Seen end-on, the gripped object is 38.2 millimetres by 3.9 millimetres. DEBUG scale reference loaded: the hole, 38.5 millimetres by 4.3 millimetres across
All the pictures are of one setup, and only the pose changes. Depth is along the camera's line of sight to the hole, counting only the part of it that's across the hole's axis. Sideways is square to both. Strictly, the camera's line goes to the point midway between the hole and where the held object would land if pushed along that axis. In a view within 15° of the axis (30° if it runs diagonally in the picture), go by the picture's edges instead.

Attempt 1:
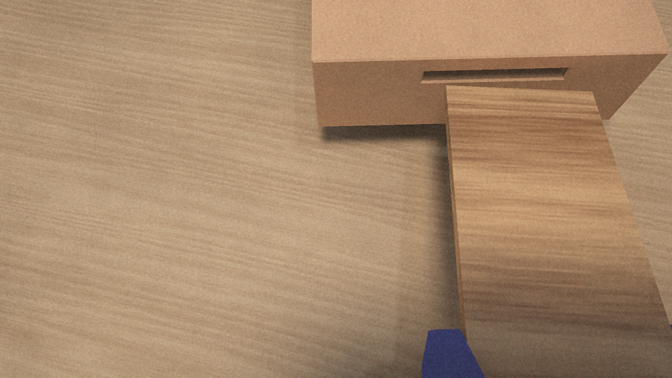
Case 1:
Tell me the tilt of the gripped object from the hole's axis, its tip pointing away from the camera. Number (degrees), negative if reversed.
12.2

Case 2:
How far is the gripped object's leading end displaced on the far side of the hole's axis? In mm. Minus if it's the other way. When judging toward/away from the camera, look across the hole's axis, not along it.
4

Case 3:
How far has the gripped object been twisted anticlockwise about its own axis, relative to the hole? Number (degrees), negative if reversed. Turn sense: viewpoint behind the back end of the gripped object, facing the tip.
0.0

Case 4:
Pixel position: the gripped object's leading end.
[516, 93]

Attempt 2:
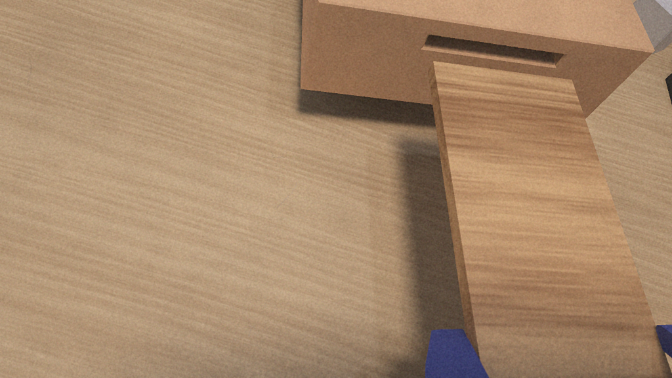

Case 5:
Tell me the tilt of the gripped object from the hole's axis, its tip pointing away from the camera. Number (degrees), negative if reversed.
0.1

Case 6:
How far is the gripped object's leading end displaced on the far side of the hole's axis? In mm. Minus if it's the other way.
0

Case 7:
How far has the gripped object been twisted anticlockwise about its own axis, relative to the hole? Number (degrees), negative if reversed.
0.0

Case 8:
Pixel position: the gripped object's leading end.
[500, 75]

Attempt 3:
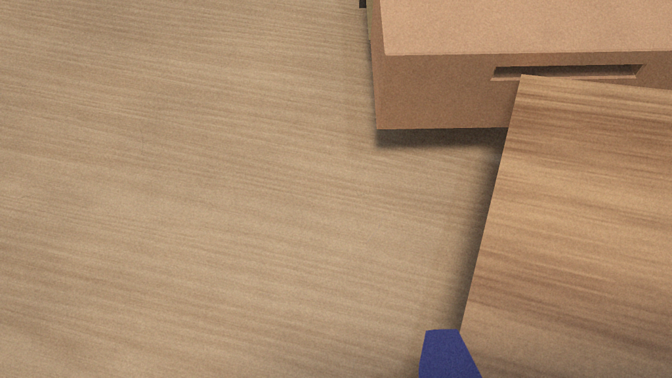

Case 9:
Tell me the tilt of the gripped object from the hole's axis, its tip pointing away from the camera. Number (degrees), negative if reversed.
12.5

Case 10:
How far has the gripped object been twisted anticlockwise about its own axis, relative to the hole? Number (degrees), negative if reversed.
11.1

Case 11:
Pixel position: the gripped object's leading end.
[599, 87]

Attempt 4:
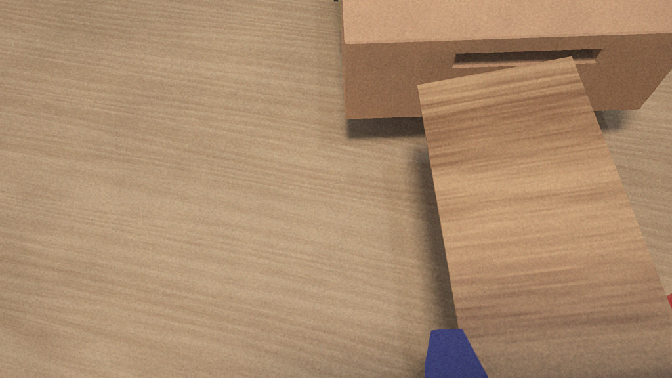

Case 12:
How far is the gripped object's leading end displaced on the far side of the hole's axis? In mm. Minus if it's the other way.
-7

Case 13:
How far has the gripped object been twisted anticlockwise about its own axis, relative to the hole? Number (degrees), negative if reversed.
11.7

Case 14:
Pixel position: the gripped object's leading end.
[492, 75]

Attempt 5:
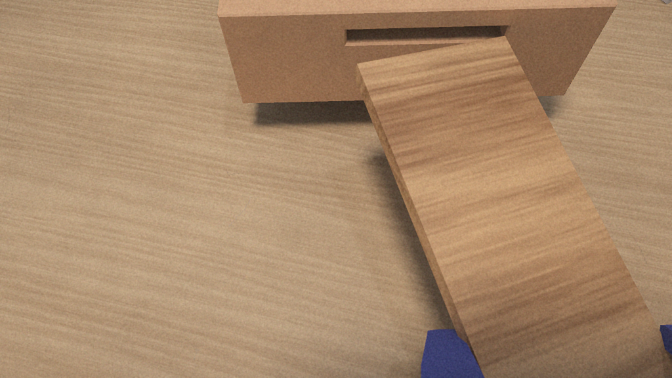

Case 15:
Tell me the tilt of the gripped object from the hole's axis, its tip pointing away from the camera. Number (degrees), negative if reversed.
-15.7

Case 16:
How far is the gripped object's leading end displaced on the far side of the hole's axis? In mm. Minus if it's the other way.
-2

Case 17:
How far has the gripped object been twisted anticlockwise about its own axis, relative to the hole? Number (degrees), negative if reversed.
-9.8

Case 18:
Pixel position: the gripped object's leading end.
[431, 53]

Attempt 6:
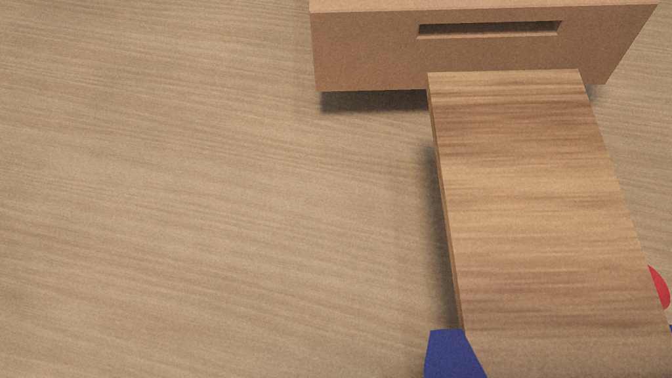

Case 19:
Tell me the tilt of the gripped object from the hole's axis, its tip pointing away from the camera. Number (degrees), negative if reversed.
0.0

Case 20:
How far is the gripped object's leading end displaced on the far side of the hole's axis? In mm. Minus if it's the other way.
0

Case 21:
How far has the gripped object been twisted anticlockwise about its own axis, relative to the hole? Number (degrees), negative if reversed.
0.0

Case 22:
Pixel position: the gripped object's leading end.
[500, 75]

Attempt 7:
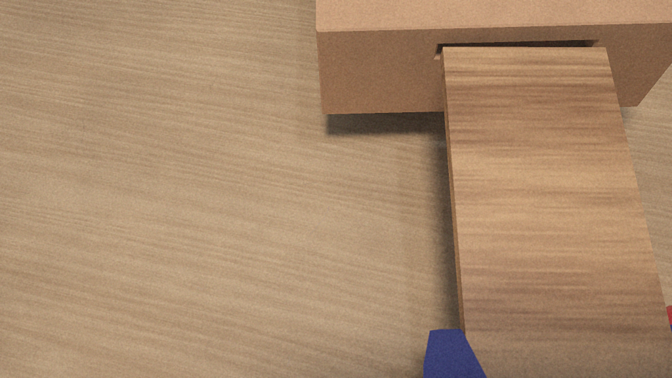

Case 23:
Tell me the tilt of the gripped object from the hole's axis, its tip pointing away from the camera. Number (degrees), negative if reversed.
-6.3

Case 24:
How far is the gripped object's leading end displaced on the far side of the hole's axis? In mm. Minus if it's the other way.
-2

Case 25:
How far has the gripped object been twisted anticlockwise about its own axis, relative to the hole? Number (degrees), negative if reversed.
0.0

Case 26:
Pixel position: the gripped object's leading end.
[521, 51]

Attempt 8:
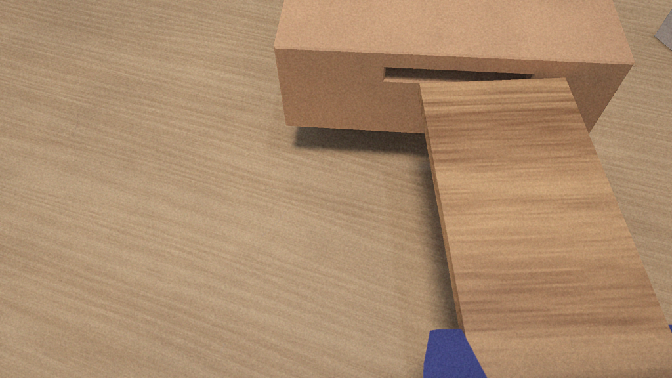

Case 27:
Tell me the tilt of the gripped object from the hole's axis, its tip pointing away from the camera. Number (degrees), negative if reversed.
-2.2

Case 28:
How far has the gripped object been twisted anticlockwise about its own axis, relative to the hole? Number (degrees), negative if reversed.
0.0

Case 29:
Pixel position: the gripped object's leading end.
[490, 85]
